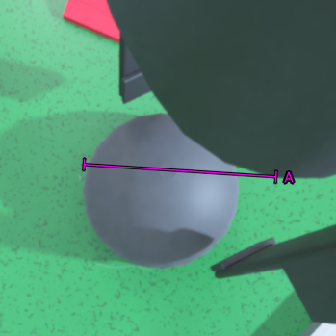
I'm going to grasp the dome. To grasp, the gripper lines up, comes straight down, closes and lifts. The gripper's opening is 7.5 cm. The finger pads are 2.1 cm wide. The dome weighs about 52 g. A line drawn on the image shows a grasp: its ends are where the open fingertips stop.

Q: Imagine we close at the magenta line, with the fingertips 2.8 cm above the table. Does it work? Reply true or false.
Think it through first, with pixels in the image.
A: Open fingertips: (84, 164) and (275, 176)
Way in: clear.
The fingers overlap it by 0.6 cm from their tips.
They meet a corner or a slope.
That's too steep for friction to hold.
Answer: false
